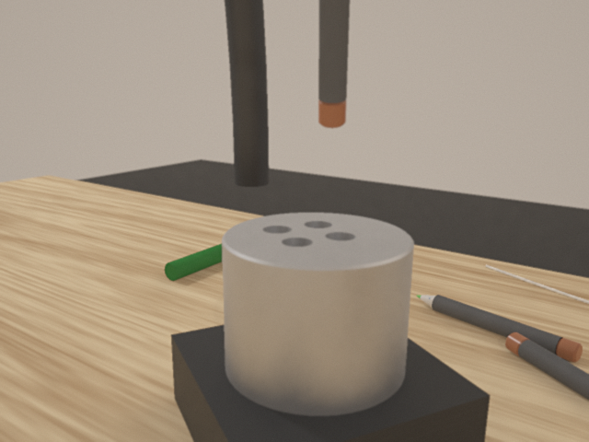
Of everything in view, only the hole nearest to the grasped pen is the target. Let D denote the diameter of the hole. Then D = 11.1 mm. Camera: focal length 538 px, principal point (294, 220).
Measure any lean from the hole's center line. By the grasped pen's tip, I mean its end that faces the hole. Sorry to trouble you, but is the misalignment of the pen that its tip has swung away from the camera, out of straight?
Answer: Yes
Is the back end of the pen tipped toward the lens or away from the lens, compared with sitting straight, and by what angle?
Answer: Toward the lens, 17°
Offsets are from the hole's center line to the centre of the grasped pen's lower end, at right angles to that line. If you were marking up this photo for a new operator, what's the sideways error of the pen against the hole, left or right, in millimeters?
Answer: Right, 4.4 mm
